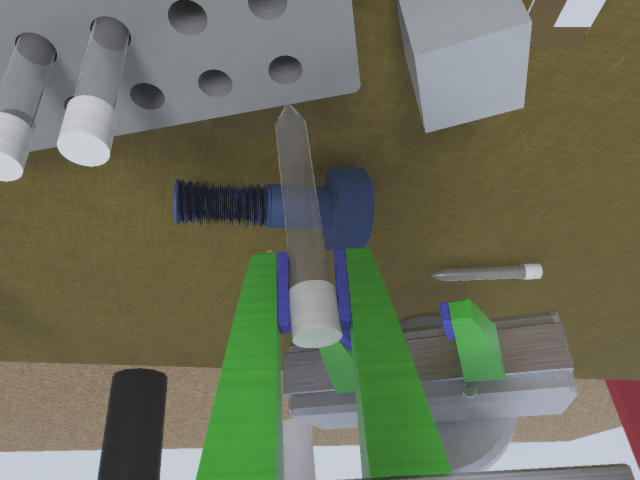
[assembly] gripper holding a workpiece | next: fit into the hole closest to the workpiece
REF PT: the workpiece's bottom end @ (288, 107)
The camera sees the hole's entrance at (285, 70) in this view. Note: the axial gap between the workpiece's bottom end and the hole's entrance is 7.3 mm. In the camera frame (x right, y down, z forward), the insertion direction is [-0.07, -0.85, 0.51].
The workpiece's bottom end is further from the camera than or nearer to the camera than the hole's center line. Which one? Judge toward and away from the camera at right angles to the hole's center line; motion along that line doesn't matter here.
further
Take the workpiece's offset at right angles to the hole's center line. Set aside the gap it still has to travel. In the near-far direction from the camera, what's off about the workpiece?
It's too far from the camera.
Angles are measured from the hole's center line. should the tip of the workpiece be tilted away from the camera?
no
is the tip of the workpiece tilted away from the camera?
yes
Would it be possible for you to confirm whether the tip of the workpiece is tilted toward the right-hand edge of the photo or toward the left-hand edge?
It is tilted toward the left-hand edge.
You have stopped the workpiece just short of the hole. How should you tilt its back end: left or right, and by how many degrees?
Left, 2.4°
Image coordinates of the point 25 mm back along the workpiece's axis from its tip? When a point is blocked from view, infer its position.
(296, 172)
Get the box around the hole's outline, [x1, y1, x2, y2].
[268, 55, 302, 84]
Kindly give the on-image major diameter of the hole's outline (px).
34
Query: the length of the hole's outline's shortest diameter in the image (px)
29
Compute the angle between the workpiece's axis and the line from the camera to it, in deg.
40.0
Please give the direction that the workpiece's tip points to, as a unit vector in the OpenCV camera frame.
[-0.11, -0.83, 0.54]
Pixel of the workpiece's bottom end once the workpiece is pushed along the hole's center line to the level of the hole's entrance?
(287, 89)
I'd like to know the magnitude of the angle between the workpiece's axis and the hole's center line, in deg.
3.0
